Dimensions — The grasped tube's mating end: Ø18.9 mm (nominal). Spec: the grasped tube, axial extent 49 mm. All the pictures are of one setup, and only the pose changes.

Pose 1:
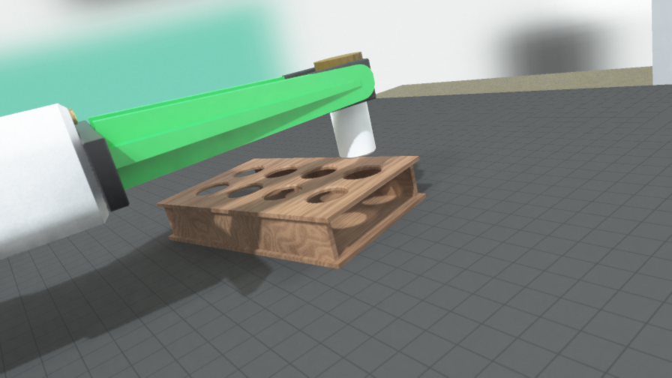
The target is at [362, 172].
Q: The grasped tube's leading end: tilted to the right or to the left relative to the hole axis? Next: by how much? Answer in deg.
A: 0°

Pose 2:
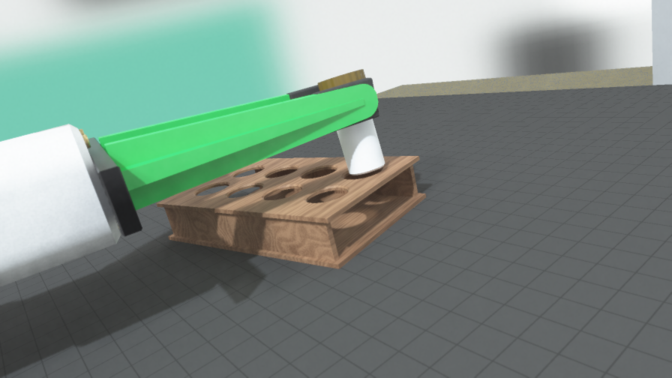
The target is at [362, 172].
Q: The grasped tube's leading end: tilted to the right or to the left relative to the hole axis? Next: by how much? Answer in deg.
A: Right, 4°

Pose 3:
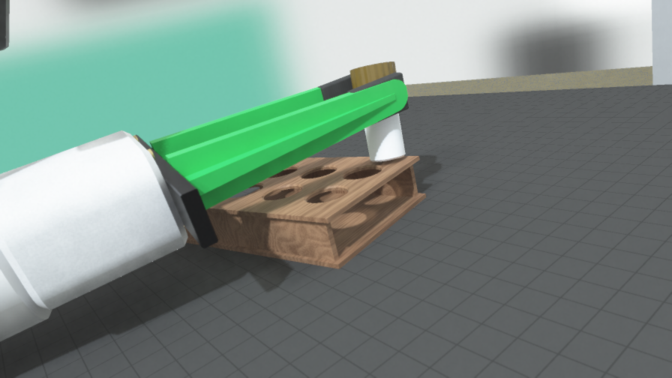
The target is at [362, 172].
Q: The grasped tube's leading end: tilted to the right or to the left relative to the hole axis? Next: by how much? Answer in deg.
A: Left, 2°

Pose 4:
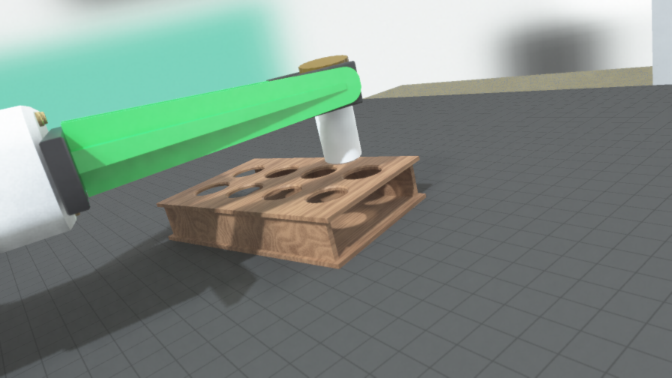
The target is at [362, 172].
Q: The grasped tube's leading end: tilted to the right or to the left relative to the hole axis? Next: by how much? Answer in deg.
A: Left, 1°
